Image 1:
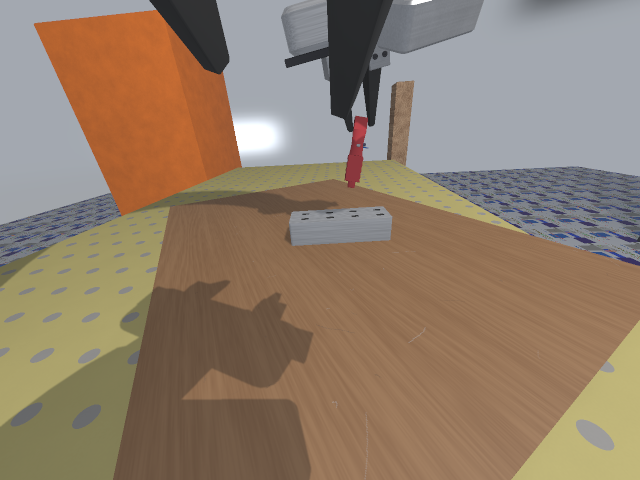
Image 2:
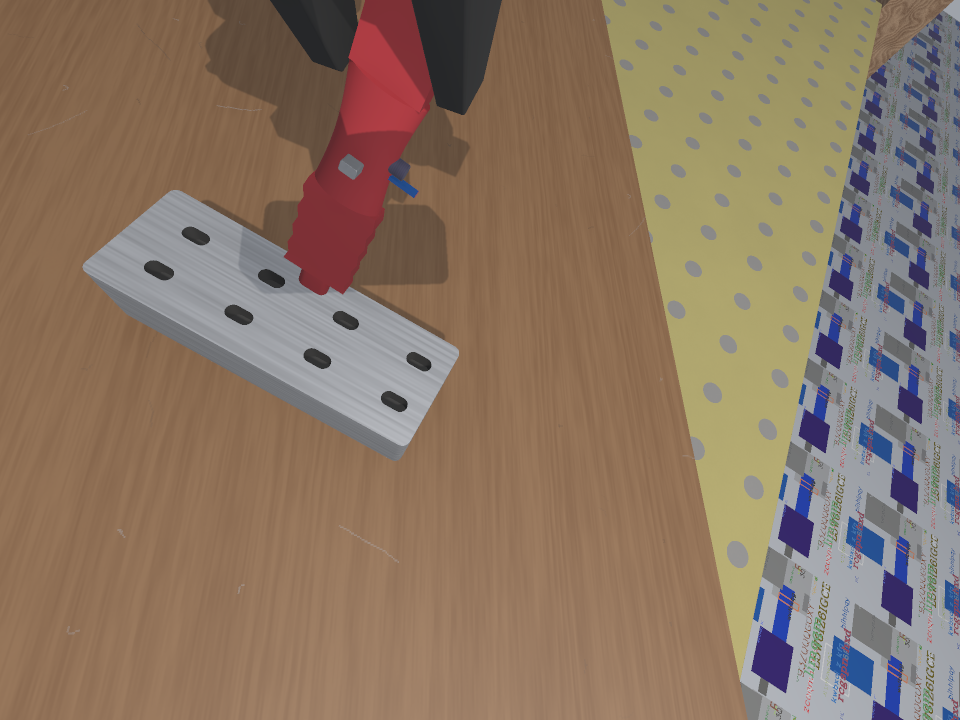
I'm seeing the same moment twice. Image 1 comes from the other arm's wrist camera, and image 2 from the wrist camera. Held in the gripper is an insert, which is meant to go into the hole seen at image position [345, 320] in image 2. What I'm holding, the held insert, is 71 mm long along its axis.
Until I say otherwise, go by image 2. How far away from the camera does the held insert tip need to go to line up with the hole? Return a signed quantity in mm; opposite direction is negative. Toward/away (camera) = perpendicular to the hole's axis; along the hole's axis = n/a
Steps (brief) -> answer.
Image 2: tip at (313, 285), hole at (345, 320)
Image 1: tip at (350, 187), hole at (353, 211)
Let g be the gap along the axis, d the offset away from image 2's camera, and s the offset to the right in image 2
s ≈ -8.3 mm
In image 2 it looks 9.3 mm out along the axis: 0.46 g + 0.89 d + 0.05 s = 9.3
In image 1 it looks 25.6 mm out along the axis: 0.94 g + 0.23 d + 0.23 s = 25.6
Solving: g = 30.4 mm, d = -4.8 mm
Final answer: 4.8

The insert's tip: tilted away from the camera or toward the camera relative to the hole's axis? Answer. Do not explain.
toward

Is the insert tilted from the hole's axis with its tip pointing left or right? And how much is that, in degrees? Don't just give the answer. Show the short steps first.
Tip at (313, 285)
50 mm back along its center line: (374, 124)
If it were straight, that would be at (288, 122)
The difference has a component of 88.0 px right
At about 6.09 px/mm, that's 88.0 / 6.09 = 14.4 mm
Its upper end leans asin(14.4 / 50) = 17° that way, so its tip points left
Final answer: left, 17°

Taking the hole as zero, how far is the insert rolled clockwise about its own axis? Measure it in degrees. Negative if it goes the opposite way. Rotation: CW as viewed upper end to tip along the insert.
-4

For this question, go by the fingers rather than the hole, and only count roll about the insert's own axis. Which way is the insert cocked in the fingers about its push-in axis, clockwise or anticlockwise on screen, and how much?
anticlockwise, 5°

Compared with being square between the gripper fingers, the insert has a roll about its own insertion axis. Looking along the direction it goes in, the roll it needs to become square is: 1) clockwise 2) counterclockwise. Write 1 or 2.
1

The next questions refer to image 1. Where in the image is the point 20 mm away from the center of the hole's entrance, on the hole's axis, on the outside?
(353, 194)

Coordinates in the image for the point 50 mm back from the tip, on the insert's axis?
(358, 139)

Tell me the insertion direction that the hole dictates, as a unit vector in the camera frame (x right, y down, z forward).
[0.06, 0.90, 0.44]

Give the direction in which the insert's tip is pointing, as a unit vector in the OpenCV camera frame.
[-0.13, 0.97, 0.21]

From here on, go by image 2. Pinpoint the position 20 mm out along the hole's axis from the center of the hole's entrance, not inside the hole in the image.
(344, 289)

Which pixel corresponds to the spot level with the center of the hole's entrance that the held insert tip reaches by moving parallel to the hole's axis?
(320, 334)

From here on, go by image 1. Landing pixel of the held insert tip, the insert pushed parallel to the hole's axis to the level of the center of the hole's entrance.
(350, 213)
